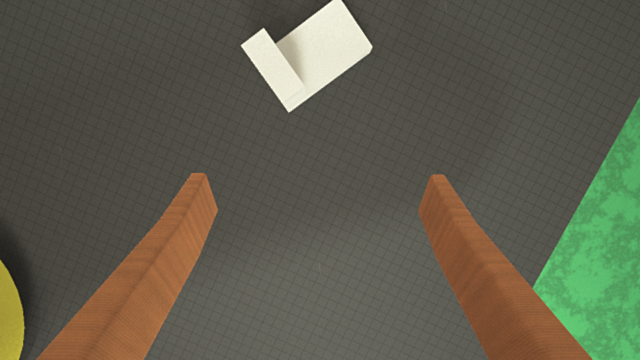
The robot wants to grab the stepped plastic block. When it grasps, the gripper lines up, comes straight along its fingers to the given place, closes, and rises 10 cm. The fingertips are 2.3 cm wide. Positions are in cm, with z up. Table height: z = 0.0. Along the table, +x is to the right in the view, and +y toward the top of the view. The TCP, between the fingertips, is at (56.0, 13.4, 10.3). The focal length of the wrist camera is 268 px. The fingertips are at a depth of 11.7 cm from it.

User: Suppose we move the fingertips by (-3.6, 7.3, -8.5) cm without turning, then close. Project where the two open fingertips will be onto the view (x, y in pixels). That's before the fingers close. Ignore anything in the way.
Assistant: (205, 77) and (332, 78)

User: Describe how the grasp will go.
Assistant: It's held firmly, and lifts cleanly.

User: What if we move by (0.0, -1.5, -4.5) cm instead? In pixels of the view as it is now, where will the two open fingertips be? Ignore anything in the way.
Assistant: (242, 207) and (393, 208)

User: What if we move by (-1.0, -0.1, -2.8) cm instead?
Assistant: (215, 187) and (385, 189)

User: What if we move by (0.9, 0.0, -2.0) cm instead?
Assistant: (244, 187) and (425, 189)
